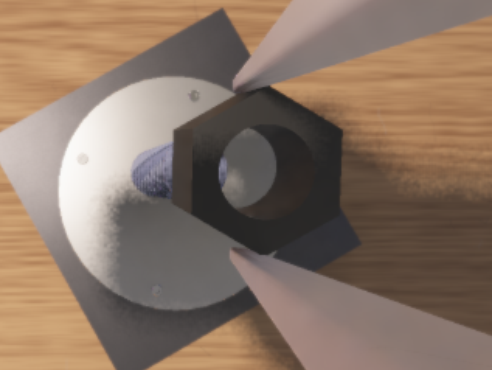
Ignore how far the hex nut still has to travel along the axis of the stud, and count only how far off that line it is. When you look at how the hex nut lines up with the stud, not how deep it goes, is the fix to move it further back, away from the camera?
No

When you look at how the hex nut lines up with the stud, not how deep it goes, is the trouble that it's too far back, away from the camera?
Yes

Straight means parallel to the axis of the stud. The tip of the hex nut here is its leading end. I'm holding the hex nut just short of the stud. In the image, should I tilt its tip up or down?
Down

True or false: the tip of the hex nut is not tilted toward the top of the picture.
False
